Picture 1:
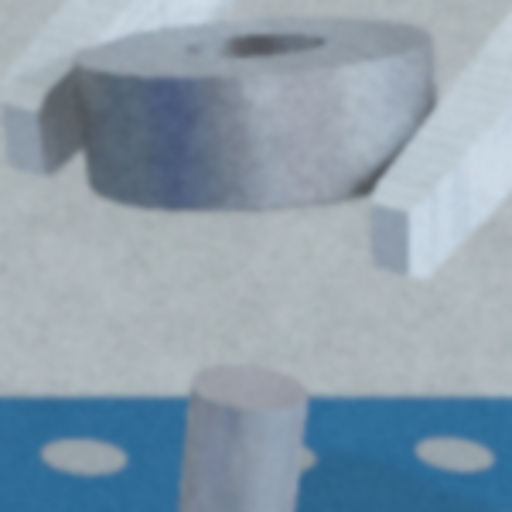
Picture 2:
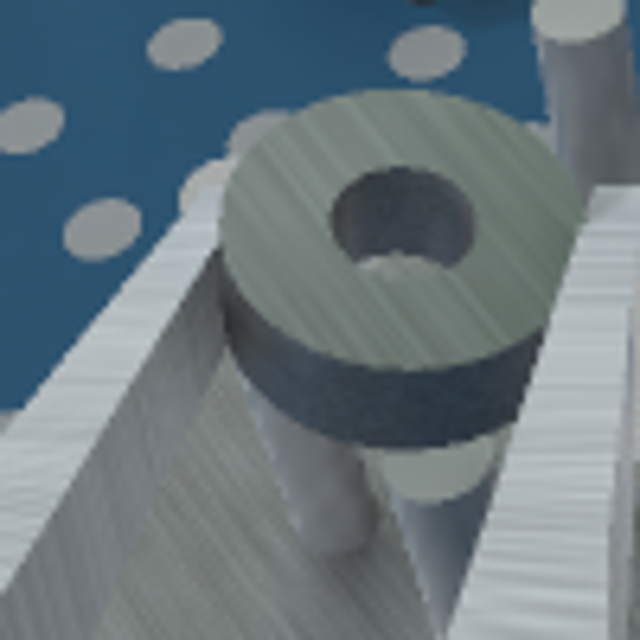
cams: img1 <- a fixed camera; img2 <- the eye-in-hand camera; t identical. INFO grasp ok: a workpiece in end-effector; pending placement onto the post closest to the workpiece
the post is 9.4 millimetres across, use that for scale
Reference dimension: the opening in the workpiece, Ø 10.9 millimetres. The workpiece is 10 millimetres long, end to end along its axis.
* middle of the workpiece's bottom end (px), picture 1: (266, 173)
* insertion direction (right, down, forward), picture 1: [-0.17, 0.89, 0.43]

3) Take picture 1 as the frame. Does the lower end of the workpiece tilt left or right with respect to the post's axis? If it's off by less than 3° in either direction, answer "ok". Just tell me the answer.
right

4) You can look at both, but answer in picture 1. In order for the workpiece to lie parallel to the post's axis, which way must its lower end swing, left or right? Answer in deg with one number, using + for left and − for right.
11
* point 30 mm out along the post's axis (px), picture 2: (365, 204)
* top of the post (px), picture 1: (249, 387)
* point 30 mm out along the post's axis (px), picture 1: (287, 25)
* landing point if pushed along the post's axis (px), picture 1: (244, 387)
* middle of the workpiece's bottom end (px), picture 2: (399, 308)
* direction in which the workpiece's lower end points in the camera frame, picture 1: [0.03, 0.93, 0.36]
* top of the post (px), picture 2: (436, 456)
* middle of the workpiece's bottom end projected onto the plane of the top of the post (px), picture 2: (440, 453)

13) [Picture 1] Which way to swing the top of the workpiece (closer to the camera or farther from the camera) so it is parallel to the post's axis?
closer

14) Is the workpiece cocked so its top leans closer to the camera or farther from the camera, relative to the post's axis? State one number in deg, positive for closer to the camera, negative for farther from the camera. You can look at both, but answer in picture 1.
-6

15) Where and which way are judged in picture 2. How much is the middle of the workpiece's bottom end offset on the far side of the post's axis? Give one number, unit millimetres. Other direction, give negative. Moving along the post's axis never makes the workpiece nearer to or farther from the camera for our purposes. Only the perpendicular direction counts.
0.2

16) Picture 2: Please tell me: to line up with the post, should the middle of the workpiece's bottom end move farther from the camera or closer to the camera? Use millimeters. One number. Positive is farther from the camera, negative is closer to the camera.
-0.2

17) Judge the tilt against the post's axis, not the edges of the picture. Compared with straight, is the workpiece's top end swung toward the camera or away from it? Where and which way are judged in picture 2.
The top end is swung toward the camera.

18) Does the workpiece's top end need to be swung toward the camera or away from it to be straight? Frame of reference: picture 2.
The top end needs to be swung away from the camera.
